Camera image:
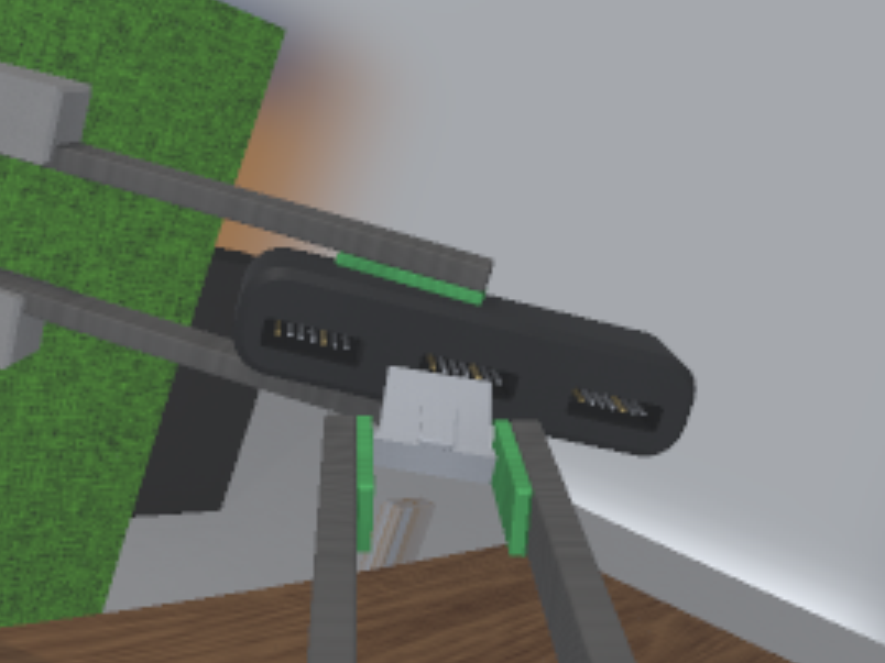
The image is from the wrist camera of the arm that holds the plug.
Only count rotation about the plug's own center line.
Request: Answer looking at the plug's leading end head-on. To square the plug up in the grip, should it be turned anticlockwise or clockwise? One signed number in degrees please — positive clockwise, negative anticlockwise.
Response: 6
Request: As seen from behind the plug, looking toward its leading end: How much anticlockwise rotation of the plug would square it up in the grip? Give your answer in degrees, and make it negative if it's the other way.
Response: 6
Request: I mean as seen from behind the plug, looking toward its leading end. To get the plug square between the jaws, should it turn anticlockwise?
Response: yes
